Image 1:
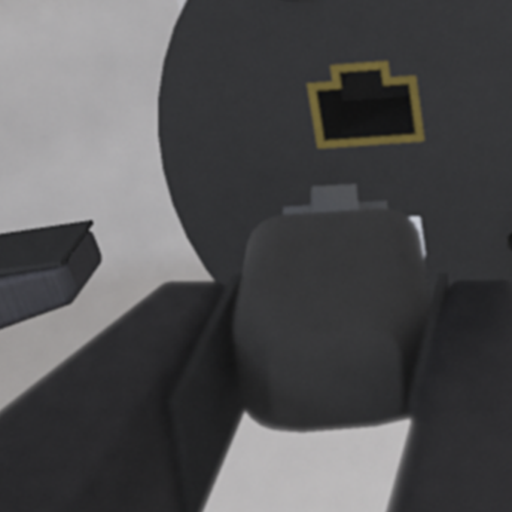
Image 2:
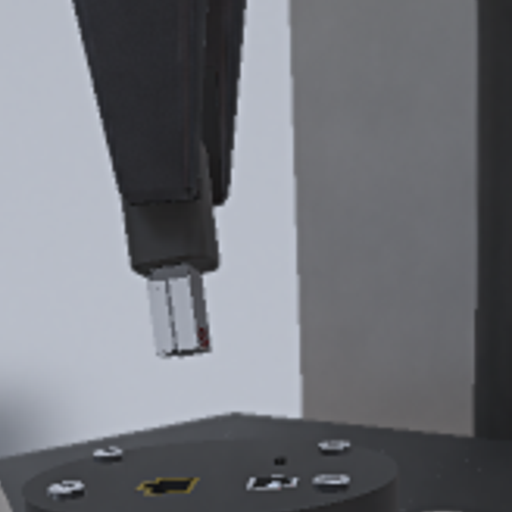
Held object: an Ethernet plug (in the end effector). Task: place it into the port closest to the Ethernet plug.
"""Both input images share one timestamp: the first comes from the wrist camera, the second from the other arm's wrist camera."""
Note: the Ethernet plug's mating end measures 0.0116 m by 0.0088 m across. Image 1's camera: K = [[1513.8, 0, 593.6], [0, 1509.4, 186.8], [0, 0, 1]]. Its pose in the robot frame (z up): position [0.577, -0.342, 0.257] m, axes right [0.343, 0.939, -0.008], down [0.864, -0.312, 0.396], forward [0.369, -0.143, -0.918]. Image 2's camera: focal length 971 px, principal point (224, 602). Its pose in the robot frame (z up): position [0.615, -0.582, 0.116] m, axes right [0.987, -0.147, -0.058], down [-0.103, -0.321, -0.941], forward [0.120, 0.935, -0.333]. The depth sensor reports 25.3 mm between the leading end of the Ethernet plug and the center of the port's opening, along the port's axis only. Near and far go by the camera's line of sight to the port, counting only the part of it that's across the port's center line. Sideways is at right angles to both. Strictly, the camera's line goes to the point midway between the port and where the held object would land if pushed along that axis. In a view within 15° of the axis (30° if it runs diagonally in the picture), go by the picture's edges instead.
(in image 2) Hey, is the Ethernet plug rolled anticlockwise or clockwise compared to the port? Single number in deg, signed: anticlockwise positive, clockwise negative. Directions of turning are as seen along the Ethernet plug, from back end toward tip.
-4

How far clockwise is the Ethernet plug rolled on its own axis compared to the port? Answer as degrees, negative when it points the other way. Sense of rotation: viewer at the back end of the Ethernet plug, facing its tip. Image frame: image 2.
4

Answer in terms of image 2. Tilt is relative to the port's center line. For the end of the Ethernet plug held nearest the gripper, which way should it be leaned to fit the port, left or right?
right

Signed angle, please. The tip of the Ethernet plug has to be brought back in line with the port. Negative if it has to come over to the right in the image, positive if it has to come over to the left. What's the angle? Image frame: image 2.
4°

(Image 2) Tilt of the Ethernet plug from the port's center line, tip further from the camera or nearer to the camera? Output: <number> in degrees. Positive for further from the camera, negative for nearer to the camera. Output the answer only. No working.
-11

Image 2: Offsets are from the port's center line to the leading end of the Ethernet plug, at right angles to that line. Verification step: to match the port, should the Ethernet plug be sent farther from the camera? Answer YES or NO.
YES

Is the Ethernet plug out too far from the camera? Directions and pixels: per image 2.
No

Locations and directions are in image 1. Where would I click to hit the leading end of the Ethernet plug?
(337, 230)

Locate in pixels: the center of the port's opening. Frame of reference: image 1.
(366, 112)

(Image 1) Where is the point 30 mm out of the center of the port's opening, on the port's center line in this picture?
(326, 207)

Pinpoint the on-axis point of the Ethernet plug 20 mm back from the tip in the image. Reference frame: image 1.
(336, 292)

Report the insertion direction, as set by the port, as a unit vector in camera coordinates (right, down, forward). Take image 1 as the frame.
[0.01, -0.40, 0.92]

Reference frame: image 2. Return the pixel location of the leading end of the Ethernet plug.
(188, 352)

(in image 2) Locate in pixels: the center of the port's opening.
(172, 485)

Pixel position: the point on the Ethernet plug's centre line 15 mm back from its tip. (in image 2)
(177, 270)

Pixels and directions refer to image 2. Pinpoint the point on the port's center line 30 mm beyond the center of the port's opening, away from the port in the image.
(160, 328)

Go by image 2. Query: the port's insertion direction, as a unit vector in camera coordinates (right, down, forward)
[0.06, 0.94, 0.33]

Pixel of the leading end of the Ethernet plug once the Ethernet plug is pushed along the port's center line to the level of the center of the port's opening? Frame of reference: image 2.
(197, 485)

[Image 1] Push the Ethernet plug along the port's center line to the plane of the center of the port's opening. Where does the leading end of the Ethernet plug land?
(369, 148)

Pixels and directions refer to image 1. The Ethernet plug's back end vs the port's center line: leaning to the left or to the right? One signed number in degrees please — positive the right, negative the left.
6

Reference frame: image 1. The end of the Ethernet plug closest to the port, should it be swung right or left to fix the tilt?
It should be swung right.

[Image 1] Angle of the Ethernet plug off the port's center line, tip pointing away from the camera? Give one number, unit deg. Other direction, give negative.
10

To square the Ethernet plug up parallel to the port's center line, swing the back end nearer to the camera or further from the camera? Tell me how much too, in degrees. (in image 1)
10 degrees further

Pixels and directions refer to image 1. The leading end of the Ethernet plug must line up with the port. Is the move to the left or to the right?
Left
